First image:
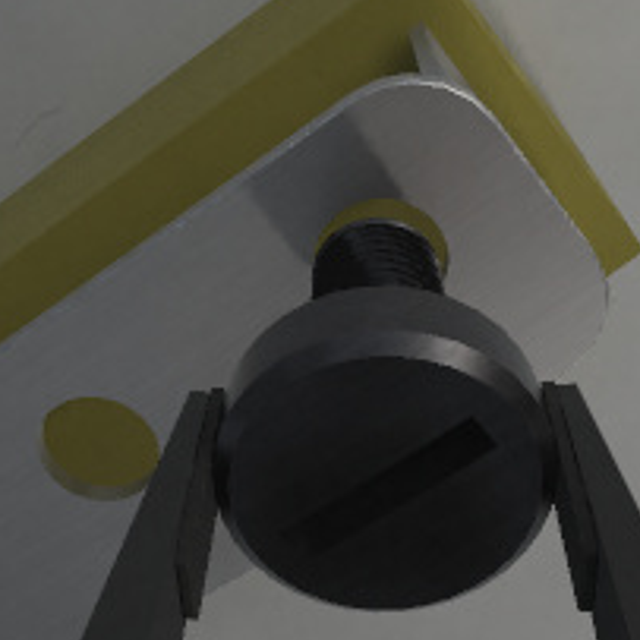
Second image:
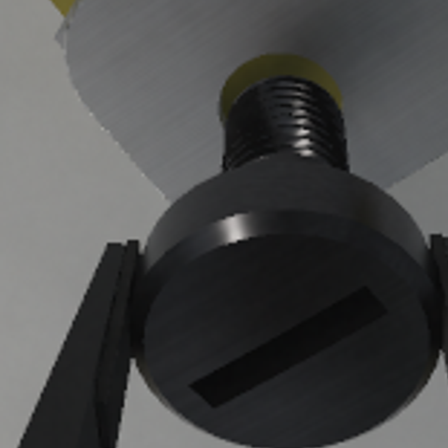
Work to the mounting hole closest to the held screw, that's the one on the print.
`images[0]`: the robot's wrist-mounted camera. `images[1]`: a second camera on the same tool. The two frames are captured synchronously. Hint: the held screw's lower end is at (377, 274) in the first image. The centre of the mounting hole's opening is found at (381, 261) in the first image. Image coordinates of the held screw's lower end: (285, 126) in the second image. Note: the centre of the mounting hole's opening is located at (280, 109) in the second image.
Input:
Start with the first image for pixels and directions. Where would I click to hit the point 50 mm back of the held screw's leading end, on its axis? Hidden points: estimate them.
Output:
(384, 450)

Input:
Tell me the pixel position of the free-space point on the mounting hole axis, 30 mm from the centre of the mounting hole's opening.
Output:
(391, 350)

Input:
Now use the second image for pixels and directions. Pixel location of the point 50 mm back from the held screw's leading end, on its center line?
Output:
(286, 307)

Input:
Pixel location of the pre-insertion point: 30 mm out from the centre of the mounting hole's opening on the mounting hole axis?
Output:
(275, 201)

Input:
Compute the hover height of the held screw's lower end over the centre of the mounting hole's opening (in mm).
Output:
6 mm

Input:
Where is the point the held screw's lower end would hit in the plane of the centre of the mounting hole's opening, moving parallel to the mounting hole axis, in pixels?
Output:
(285, 111)

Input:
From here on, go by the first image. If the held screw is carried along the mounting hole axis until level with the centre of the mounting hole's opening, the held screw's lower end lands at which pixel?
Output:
(375, 260)

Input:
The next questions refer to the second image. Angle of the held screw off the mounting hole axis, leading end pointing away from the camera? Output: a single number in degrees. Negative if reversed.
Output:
0

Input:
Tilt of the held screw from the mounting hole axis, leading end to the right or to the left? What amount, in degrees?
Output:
left, 2°

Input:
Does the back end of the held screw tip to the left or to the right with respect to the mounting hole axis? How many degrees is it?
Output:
right, 2°
